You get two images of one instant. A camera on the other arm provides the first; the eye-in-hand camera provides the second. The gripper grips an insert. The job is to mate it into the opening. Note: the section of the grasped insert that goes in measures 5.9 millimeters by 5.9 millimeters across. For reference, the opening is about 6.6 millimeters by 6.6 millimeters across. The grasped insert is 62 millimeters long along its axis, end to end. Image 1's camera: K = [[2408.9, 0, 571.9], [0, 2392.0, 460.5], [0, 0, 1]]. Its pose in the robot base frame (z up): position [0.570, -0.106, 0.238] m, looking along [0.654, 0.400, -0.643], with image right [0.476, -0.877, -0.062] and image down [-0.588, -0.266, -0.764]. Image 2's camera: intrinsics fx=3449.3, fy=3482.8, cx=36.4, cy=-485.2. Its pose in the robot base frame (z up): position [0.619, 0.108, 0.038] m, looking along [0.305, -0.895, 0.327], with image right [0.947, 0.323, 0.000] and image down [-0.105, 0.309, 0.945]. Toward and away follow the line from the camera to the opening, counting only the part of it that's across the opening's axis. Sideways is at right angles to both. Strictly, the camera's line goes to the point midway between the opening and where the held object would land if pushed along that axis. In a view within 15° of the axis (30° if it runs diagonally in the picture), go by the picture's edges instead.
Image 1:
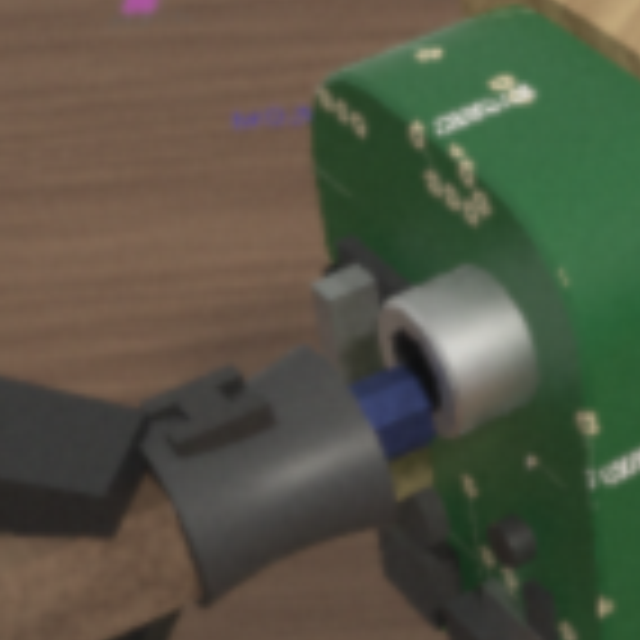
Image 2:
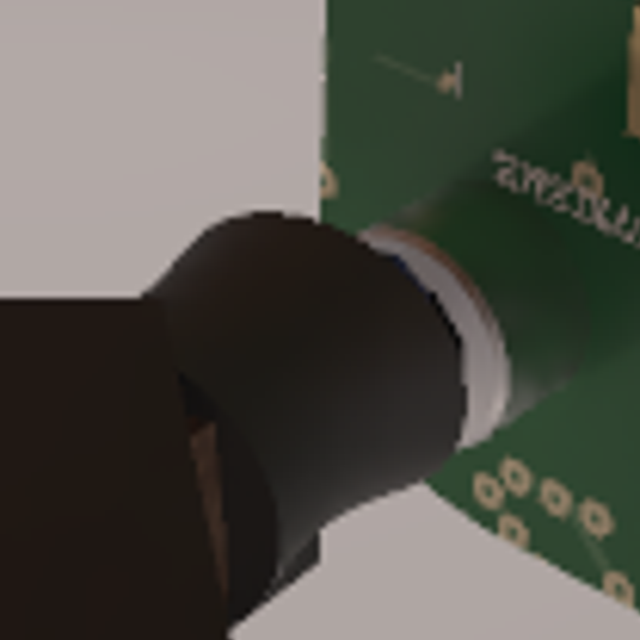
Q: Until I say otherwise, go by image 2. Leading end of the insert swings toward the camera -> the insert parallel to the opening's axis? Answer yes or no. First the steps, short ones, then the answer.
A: Leading end at [383, 305]
10 mm back along its center line: [262, 387]
If it were straight, that would be at [246, 388]
The difference has a component of 13.6 px toward the camera
At about 13.79 px/mm, that's 13.6 / 13.79 = 1.0 mm
Its rear end leans asin(1.0 / 10) = 6° that way, so its leading end points away from the camera
Answer: yes
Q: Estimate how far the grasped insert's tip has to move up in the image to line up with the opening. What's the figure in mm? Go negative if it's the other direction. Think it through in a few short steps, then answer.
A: Leading end at [383, 305], opening at [410, 342]
Gap along the axis ≈ 0.8 mm
Pushed straight in, it lands at [394, 298]
Its miss has a component of 45.3 px up in the image
Scale that way ≈ 21.36 px/mm
Offset = 45.3 / 21.36 = 2.1 mm
Answer: -2.1
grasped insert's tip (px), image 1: [416, 403]
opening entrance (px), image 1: [416, 371]
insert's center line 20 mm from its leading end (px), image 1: [167, 512]
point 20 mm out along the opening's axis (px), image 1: [174, 483]
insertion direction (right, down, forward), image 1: [0.82, -0.41, 0.41]
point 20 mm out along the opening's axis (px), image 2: [127, 518]
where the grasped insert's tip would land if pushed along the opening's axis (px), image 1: [426, 398]
